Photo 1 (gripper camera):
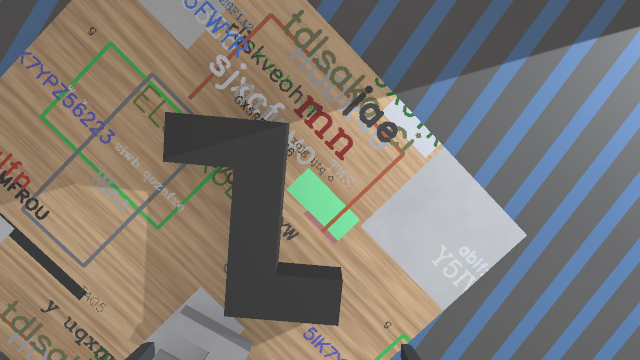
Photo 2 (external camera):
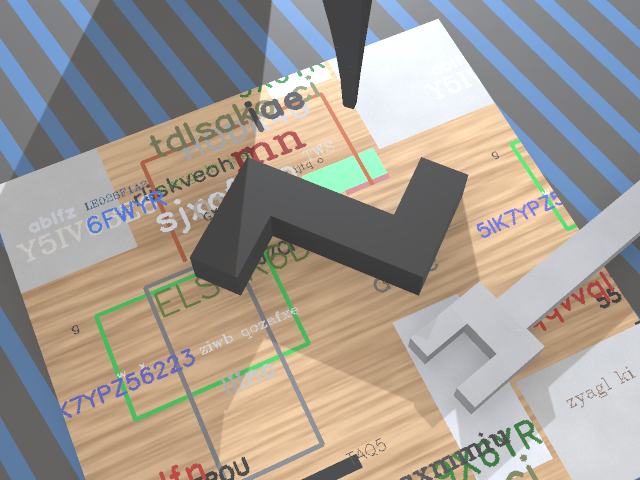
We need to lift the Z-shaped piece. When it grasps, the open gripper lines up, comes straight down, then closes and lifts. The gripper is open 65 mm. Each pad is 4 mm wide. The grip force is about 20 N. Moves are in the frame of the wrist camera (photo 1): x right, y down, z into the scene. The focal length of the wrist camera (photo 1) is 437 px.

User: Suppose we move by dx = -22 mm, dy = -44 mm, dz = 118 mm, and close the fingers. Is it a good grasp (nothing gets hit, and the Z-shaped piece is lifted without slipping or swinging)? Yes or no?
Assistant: Yes

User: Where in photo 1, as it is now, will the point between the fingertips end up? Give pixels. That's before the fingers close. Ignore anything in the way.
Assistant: (257, 181)

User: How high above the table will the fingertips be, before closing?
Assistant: 10 mm
